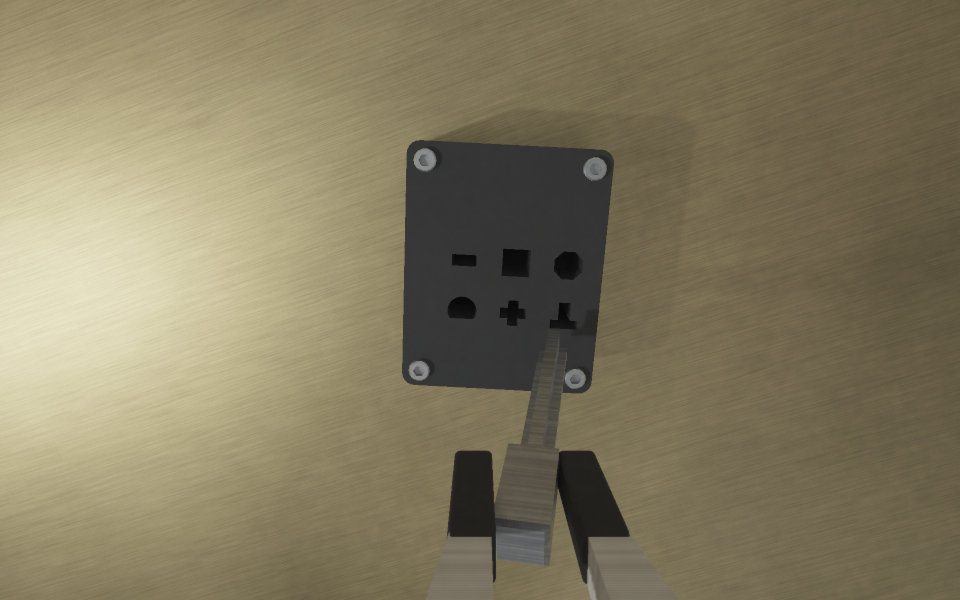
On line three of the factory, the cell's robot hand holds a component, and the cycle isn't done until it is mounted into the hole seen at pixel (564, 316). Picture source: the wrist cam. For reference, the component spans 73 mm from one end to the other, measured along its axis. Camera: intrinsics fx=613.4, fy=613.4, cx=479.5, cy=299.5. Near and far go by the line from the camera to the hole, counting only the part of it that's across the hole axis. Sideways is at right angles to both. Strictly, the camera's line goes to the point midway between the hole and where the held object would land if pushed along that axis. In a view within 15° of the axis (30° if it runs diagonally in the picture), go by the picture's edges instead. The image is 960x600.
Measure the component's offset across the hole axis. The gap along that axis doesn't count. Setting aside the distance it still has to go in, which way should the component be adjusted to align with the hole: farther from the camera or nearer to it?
Nearer
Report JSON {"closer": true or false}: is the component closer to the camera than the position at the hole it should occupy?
{"closer": false}
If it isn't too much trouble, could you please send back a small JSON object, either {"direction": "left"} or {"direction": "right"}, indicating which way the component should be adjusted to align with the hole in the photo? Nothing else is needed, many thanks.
{"direction": "right"}
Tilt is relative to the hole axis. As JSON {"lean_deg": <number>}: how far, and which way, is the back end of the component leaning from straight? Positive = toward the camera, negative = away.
{"lean_deg": -9}
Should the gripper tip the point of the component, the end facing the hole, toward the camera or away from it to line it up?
Away from it
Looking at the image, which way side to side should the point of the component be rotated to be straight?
Left
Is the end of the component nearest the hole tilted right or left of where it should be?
right
